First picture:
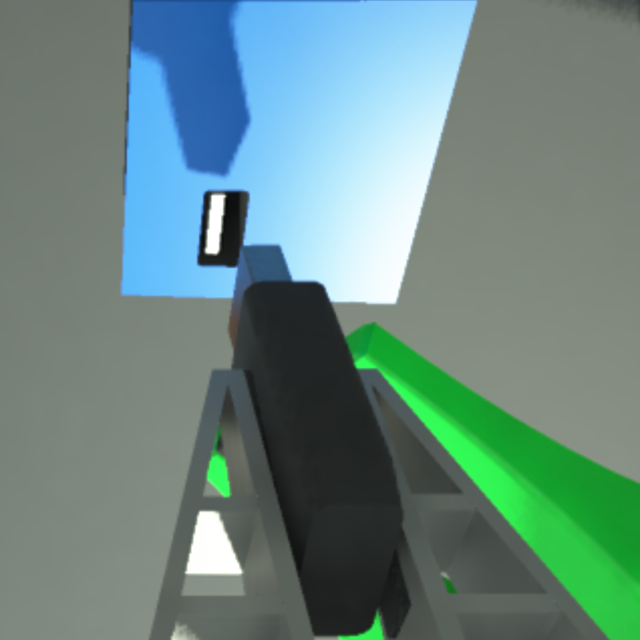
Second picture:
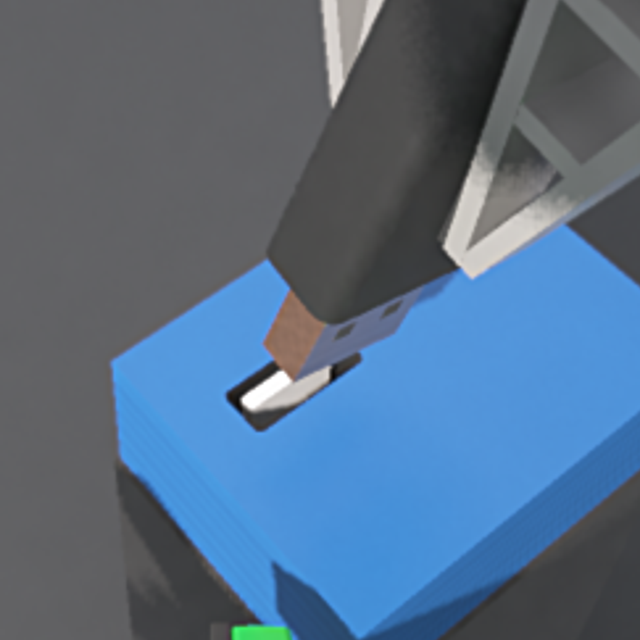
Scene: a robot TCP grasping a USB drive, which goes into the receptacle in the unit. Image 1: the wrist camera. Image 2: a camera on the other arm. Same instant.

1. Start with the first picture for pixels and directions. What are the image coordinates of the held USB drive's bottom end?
(253,288)

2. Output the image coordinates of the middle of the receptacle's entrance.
(222,229)

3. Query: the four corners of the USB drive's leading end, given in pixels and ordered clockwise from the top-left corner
(240,243), (280,243), (265,330), (227,330)

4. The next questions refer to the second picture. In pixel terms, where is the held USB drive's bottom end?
(329,338)

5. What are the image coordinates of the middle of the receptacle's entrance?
(294,376)

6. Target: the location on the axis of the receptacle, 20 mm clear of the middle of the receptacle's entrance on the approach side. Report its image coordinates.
(306,243)

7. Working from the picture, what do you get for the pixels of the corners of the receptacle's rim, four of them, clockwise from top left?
(221,395), (328,321), (366,359), (259,435)

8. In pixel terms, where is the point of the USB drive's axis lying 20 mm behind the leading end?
(414,187)

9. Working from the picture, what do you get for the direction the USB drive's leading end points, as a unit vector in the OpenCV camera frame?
[-0.27, 0.63, 0.73]

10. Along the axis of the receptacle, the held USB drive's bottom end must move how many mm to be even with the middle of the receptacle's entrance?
9.8 mm

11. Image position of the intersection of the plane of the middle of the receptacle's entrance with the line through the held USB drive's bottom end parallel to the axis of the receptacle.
(322,399)

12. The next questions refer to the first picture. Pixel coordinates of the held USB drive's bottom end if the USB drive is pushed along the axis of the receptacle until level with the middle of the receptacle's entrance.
(251,228)

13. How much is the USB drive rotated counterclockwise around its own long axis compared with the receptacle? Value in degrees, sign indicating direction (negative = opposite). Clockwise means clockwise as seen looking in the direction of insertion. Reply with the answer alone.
-3

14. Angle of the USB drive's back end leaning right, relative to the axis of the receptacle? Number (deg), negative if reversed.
+9

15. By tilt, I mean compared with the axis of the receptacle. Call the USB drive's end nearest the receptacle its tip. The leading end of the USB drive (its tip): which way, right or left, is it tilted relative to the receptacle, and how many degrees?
Left, 9°

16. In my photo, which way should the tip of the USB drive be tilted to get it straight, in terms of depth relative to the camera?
Toward the camera

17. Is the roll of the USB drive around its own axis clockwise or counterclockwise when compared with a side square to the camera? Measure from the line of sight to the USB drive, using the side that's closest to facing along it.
Clockwise

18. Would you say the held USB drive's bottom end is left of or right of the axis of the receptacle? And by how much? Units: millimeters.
3.4 mm right

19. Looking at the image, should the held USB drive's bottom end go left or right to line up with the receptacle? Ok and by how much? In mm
3.4 mm left
